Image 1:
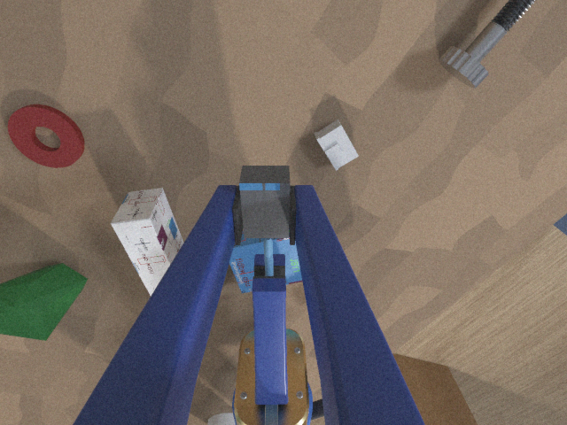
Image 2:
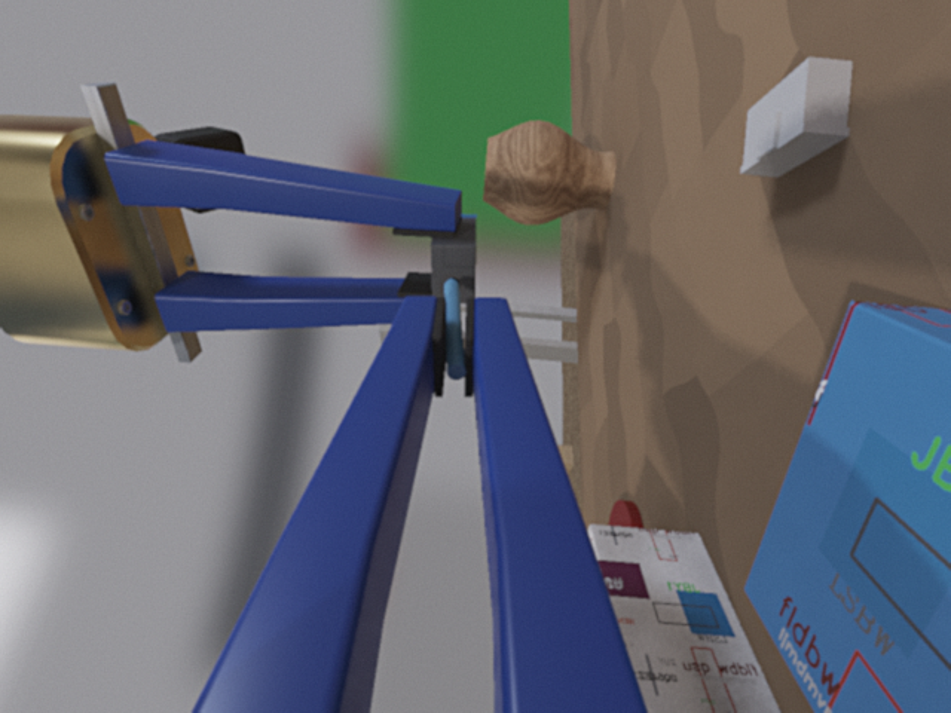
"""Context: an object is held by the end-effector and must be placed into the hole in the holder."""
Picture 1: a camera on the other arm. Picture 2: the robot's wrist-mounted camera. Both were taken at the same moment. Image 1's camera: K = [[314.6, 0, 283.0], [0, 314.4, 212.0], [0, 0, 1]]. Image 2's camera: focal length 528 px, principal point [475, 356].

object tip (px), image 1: [267, 238]
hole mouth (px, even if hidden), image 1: [260, 228]
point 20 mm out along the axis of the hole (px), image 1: [261, 257]
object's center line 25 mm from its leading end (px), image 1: [269, 269]
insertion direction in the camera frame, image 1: [0.01, -0.79, -0.62]
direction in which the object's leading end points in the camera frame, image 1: [0.00, -0.74, -0.67]
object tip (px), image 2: [451, 282]
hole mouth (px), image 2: [453, 285]
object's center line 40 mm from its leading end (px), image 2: [455, 350]
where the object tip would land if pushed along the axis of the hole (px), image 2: [452, 274]
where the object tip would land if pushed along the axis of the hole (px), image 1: [267, 229]

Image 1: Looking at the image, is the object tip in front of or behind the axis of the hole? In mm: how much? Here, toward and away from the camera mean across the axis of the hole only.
in front, 1 mm

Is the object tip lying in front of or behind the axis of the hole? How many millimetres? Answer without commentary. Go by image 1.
in front, 1 mm

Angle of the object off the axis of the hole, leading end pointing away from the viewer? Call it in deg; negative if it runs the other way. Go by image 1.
-4

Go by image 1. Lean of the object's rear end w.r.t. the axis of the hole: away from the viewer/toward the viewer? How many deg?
away, 4 deg

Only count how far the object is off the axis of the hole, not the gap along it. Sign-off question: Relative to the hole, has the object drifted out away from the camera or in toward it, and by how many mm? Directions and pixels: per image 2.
In toward the camera, 4 mm

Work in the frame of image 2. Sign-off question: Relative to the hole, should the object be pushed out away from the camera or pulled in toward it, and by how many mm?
Out away from the camera, 4 mm

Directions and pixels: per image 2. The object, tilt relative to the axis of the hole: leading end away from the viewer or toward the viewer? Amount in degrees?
away, 1 deg
